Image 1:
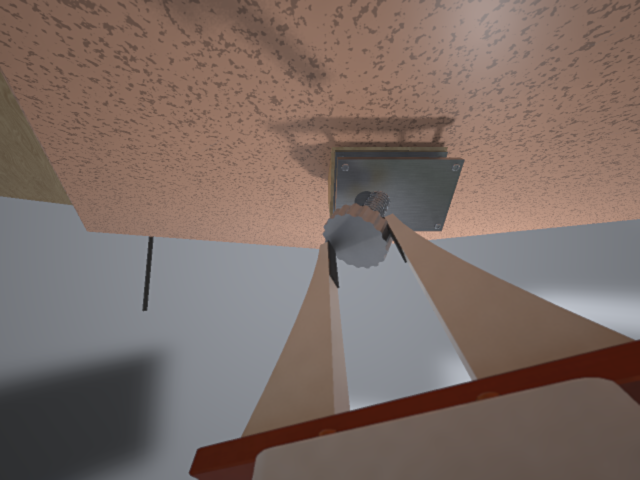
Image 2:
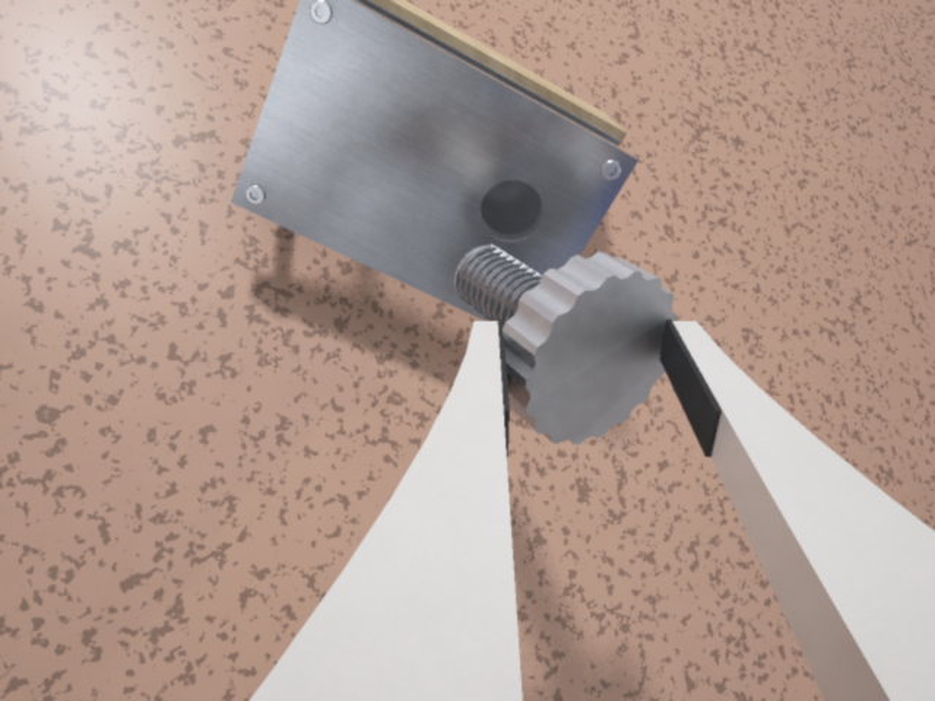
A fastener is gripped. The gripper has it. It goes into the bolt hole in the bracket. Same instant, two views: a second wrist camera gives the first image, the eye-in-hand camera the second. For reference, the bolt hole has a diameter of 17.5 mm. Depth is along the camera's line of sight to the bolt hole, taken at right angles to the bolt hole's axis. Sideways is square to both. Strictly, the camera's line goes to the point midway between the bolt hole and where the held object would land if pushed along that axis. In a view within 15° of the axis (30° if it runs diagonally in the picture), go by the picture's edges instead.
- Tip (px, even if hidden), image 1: [379, 200]
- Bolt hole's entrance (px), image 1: [365, 201]
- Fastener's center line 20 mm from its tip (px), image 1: [369, 216]
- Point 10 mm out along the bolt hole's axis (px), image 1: [367, 206]
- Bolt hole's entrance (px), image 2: [511, 211]
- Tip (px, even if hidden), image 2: [480, 273]
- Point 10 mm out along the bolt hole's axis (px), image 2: [513, 222]
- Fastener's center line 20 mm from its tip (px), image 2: [526, 306]
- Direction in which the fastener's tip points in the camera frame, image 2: [-0.51, -0.46, 0.73]
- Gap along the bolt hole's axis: 25.4 mm
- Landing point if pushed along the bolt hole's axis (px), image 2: [479, 240]
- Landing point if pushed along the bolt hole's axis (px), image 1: [371, 187]

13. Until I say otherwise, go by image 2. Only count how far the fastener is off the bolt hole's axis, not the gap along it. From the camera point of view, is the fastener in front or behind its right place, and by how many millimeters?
Behind, 7.3 mm

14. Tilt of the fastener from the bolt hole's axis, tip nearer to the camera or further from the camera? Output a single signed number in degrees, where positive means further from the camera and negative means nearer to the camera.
-8
